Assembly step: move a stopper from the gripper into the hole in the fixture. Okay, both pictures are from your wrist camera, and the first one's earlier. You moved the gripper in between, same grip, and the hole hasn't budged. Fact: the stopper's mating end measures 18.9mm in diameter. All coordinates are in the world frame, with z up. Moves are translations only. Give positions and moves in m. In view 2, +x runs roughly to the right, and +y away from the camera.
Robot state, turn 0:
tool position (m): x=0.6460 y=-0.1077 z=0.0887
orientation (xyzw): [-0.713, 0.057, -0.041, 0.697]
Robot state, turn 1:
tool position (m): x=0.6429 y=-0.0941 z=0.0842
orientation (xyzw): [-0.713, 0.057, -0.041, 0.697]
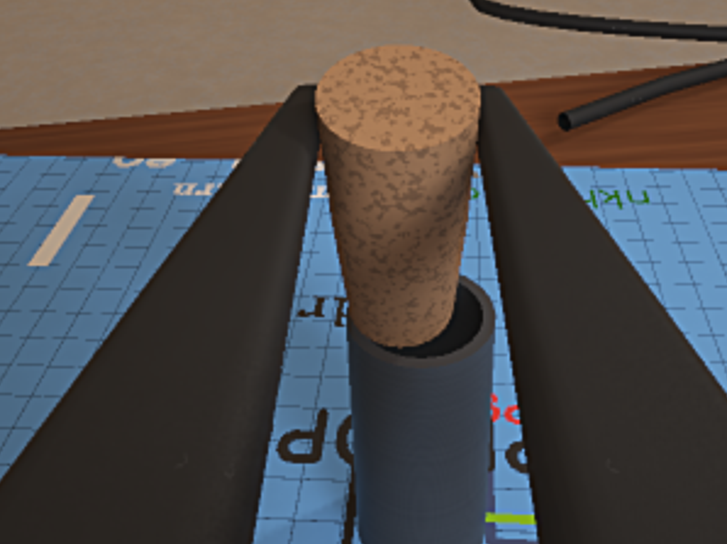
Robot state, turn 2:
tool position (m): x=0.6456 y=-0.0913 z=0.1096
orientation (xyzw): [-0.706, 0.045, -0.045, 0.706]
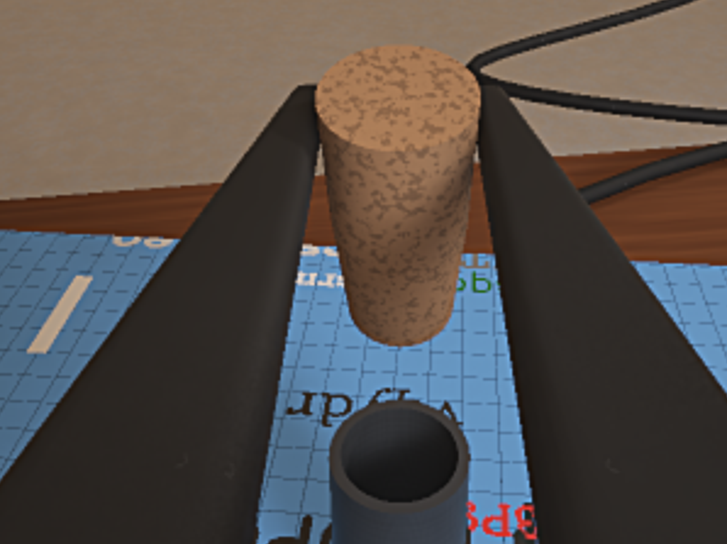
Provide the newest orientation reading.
[-0.706, 0.045, -0.045, 0.706]

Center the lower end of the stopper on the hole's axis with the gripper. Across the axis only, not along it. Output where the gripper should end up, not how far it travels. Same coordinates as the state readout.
x=0.6450 y=-0.0956 z=0.1096

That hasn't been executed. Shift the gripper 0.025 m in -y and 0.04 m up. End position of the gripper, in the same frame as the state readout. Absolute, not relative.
x=0.6456 y=-0.1163 z=0.1496
